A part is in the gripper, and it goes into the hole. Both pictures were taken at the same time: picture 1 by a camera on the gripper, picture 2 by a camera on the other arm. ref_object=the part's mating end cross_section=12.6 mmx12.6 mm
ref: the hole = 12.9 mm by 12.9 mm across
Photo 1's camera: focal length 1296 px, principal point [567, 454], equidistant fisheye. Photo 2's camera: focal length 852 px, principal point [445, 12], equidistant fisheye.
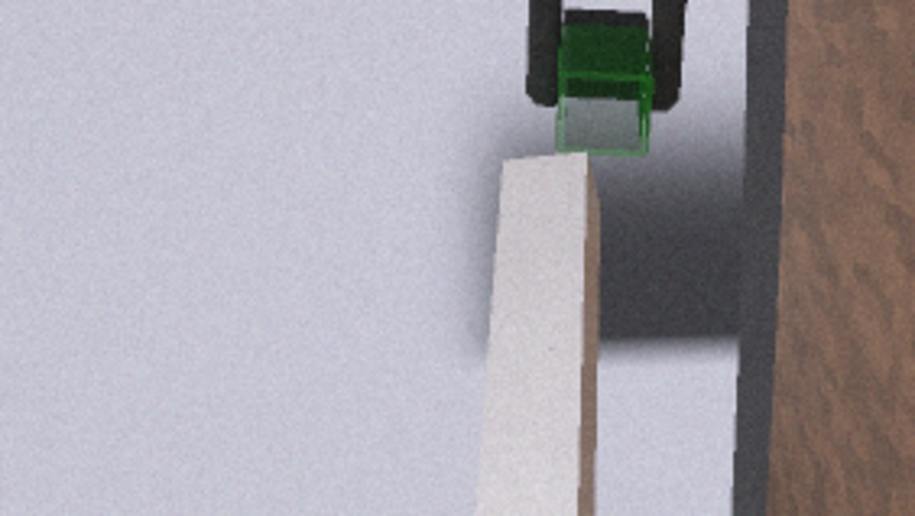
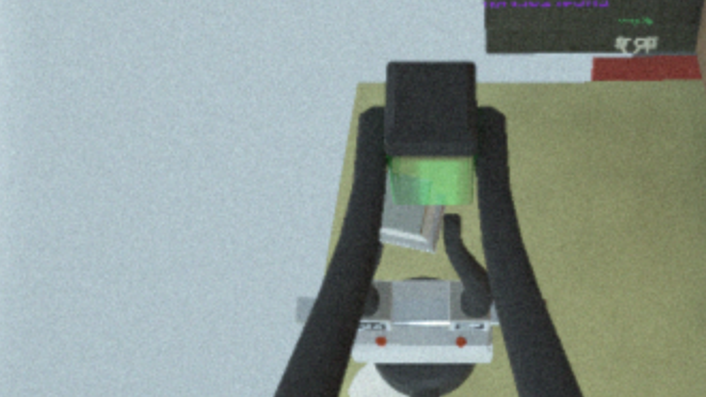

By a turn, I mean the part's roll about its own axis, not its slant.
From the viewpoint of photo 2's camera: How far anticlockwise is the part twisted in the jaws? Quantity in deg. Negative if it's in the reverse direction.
-11.7

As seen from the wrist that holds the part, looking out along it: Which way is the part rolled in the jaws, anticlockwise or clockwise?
anticlockwise

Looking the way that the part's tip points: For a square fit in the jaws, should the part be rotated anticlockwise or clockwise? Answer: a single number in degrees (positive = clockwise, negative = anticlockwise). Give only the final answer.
+11.7

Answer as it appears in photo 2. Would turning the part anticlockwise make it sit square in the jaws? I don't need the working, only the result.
yes

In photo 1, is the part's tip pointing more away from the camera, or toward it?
away
